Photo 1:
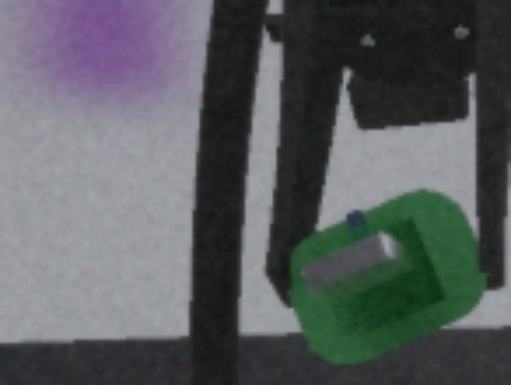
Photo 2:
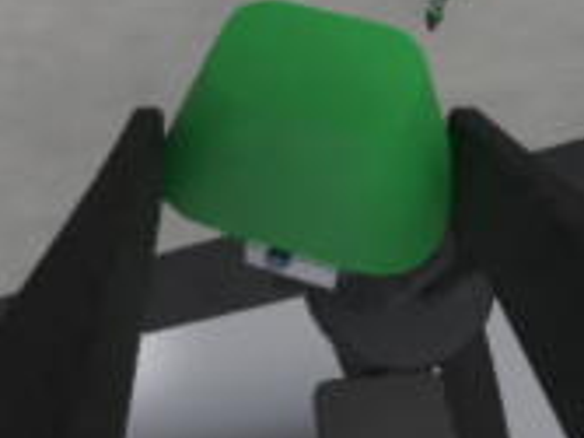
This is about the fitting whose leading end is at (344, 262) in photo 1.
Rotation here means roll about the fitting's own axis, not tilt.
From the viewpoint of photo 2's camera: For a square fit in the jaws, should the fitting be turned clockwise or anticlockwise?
anticlockwise
